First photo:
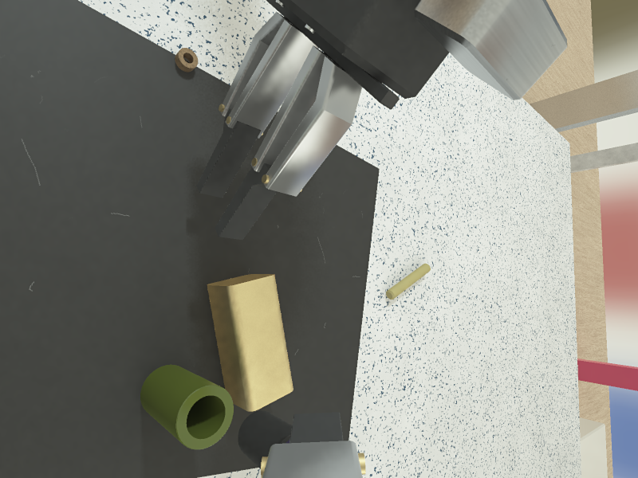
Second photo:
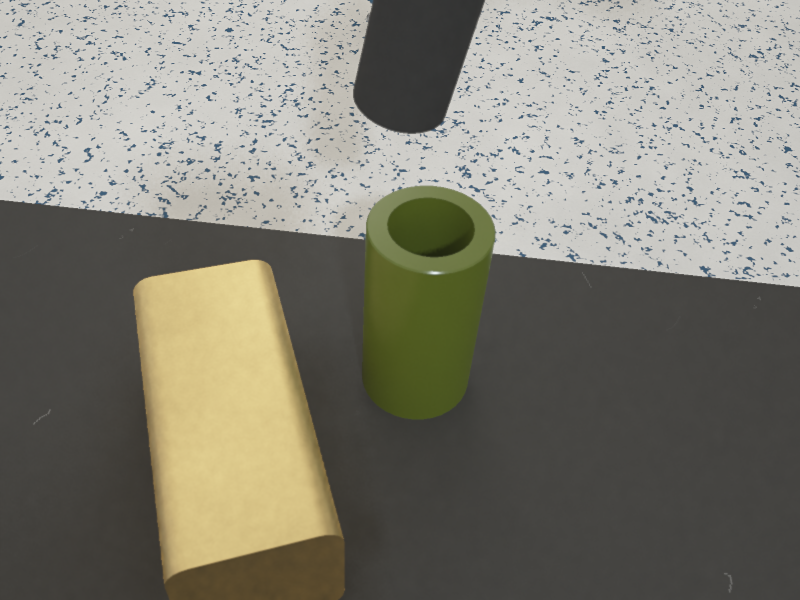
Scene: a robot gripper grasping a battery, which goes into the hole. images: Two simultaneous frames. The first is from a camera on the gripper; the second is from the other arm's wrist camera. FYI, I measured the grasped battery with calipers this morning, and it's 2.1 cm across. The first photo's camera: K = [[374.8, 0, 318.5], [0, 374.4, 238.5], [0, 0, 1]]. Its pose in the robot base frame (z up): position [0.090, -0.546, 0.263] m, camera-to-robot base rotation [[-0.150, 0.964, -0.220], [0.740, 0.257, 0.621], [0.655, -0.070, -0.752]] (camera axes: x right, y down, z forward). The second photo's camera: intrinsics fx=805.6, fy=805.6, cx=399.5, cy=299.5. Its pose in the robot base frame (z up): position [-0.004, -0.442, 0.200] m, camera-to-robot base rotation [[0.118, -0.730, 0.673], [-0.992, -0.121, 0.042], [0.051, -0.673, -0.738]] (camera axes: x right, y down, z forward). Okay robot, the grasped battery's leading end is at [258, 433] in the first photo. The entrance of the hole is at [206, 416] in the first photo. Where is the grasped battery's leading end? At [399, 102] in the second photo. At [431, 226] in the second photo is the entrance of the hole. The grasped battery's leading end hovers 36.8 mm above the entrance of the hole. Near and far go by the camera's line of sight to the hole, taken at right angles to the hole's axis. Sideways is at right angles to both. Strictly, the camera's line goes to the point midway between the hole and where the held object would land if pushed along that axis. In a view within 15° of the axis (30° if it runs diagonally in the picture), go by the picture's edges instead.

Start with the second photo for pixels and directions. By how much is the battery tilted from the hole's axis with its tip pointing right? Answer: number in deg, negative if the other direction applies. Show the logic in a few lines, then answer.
Tip at [399, 102]
20 mm back along its center line: [421, 23]
If it were straight, that would be at [404, 17]
The difference has a component of 17.7 px right
At about 4.99 px/mm, that's 17.7 / 4.99 = 3.5 mm
Its rear end leans asin(3.5 / 20) = 10° that way, so its tip points left
So: -10

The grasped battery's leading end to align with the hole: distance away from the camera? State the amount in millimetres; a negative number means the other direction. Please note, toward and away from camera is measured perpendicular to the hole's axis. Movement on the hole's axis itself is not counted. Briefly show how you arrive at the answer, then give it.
The second photo: tip at [399, 102], hole at [431, 226]
The first photo: tip at [258, 433], hole at [206, 416]
Let g be the gap along the axis, d the offset away from the second photo's camera, and s the offset to the right in the second photo
s ≈ -9.8 mm
In the second photo it looks 26.1 mm out along the axis: 0.74 g + 0.67 d + 0.02 s = 26.1
In the first photo it looks -6.4 mm across the axis (down is positive): 0.85 d + 0.52 s = -6.4
Solving: g = 36.9 mm, d = -1.5 mm
So: 1.5

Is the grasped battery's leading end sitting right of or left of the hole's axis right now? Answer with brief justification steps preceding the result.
Tip at [399, 102], hole at [431, 226]
Gap along the axis ≈ 36.8 mm
Pushed straight in, it lands at [392, 227]
Its miss has a component of 38.8 px left
Scale that way ≈ 3.95 px/mm
Offset = 38.8 / 3.95 = 9.8 mm
So: Left

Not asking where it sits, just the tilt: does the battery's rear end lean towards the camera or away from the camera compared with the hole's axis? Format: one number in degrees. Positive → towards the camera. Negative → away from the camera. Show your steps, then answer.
If it were straight, the battery would be seen about 56° from end-on
It's seen about 53° from end-on
Its rear end leans 56 - 53 = 3° towards the camera, so its tip points away from the camera
So: 3
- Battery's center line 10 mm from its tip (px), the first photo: [266, 439]
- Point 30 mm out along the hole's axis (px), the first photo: [233, 434]
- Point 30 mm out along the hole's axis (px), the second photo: [441, 128]
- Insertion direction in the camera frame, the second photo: [-0.05, 0.67, 0.74]
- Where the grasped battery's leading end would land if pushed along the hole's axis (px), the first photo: [223, 412]

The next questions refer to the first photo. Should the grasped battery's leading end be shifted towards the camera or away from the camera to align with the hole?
Towards

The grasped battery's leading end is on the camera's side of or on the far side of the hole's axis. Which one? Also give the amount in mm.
Far side, 7.7 mm

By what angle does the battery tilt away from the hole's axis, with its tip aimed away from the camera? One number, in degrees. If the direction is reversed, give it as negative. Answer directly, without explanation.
10

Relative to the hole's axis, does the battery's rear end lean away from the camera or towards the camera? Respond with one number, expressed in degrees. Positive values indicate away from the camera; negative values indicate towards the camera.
-10
